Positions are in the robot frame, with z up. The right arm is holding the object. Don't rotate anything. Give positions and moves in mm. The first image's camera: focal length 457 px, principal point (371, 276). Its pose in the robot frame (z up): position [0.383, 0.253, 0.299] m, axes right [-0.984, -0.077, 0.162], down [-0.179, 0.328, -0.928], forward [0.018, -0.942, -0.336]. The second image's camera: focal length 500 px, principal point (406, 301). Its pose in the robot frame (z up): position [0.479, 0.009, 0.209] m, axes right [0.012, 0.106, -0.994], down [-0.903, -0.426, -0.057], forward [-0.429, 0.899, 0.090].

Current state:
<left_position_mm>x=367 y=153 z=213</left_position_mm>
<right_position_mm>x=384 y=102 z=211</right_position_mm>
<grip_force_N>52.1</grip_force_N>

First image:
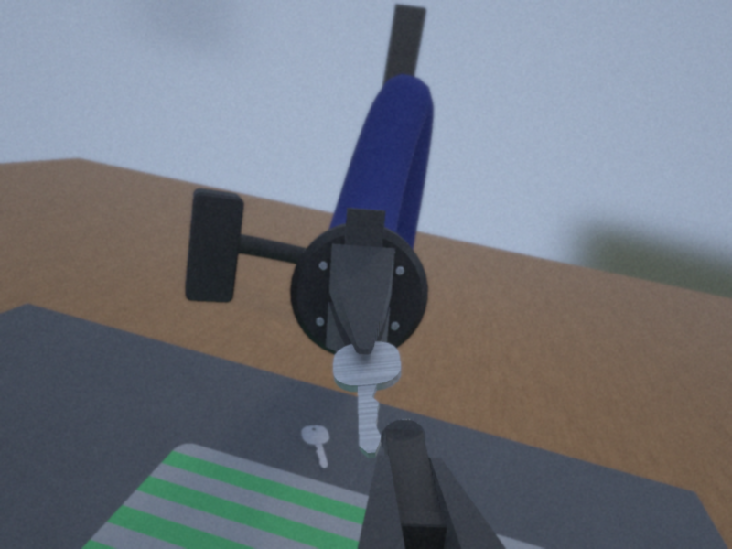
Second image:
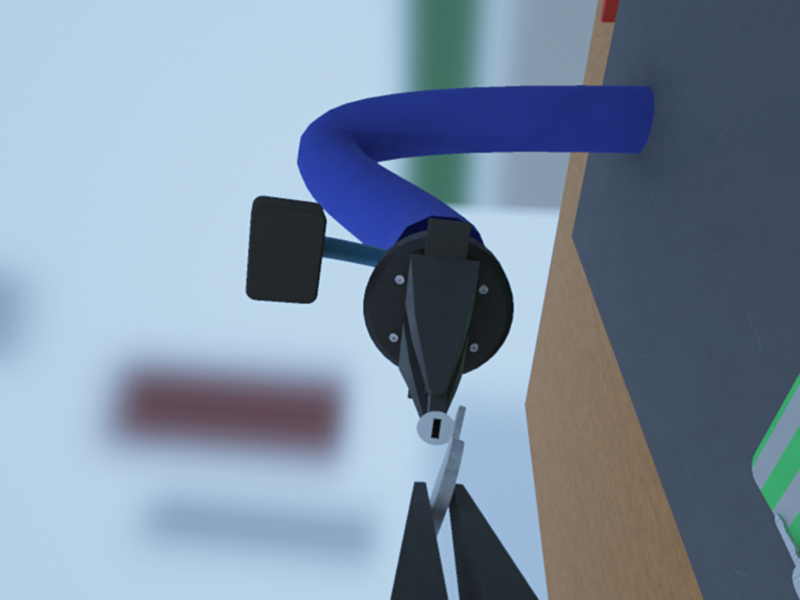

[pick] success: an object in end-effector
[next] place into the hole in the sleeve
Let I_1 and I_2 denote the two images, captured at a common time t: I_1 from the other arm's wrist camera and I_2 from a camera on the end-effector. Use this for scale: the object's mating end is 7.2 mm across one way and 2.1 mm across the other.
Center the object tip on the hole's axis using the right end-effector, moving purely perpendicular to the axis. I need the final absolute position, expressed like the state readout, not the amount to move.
x=376 y=101 z=219
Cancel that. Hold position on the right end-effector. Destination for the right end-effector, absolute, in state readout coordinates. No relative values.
x=384 y=102 z=211
